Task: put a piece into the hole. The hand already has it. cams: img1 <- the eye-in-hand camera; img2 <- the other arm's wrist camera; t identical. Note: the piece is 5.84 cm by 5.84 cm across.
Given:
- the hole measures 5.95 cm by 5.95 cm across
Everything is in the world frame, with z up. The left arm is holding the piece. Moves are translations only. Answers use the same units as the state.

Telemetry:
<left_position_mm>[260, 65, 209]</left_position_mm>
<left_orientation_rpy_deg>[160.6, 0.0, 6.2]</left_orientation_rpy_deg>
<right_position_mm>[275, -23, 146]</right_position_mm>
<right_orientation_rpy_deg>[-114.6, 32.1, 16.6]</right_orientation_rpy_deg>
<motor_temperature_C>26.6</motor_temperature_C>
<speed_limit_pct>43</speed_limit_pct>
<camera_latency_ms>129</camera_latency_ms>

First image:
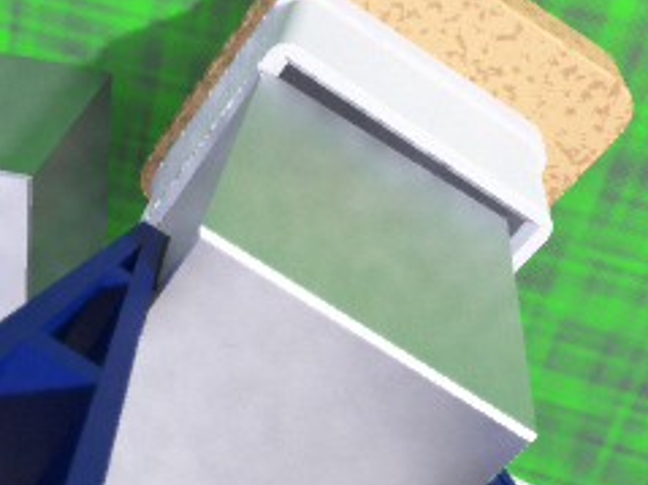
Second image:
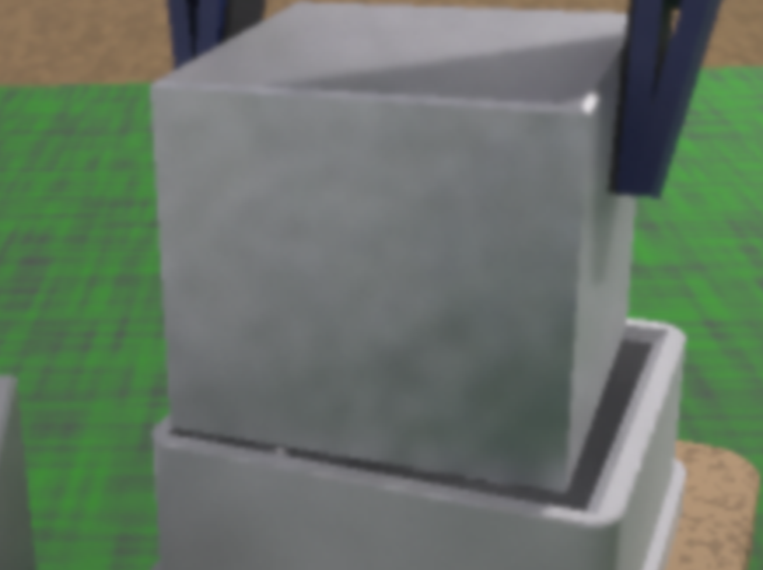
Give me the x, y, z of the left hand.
[260, 65, 209]
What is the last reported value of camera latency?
129 ms
